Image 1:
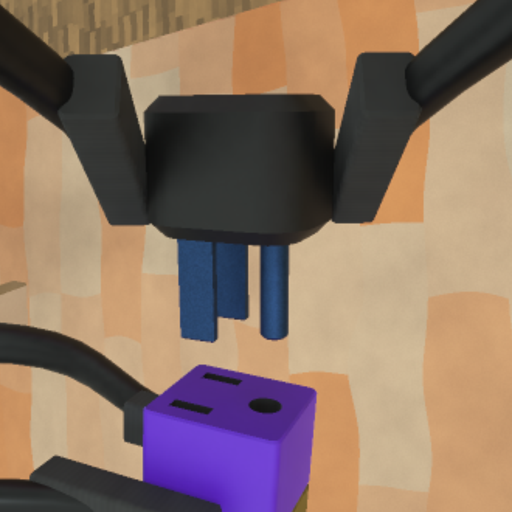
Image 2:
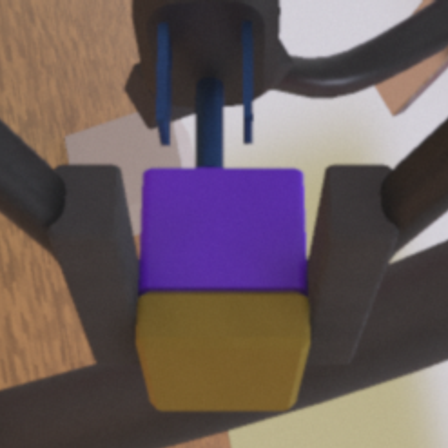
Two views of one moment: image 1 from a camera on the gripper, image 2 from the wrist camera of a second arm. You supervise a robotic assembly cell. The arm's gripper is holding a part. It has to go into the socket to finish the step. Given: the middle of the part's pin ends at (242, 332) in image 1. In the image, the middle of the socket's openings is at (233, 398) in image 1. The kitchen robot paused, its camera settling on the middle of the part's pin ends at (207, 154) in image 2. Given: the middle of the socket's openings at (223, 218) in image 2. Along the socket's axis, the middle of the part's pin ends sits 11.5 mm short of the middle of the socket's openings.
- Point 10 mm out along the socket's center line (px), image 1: (236, 344)
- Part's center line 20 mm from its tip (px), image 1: (241, 217)
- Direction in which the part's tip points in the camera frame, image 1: [0.01, 0.97, 0.25]
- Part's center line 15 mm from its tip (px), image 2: (207, 72)
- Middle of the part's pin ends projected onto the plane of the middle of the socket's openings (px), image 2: (207, 218)
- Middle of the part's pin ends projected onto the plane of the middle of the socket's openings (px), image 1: (239, 392)
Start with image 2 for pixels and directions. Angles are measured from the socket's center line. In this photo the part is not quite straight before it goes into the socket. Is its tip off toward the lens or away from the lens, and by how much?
Away from the lens, 4°
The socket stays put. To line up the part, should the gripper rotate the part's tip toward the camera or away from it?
Rotate the tip 4° toward the camera.
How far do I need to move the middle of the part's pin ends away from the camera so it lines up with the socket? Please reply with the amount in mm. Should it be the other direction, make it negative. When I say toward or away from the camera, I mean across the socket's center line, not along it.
-0.1
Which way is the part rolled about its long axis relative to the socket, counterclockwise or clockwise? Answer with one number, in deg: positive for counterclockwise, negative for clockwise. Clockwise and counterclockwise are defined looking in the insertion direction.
-2
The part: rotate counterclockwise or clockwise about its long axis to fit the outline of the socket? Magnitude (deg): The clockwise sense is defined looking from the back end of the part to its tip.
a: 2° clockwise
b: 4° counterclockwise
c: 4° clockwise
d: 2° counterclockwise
d
